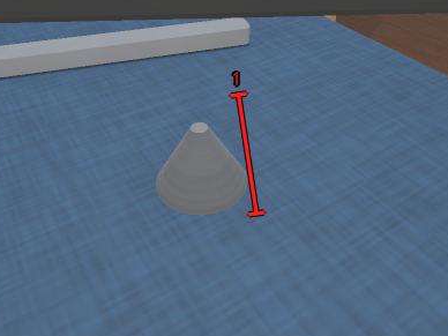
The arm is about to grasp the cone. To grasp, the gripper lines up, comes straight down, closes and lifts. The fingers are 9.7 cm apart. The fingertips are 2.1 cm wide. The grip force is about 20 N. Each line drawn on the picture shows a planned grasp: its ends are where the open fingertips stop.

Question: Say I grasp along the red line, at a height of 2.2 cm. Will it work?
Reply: No
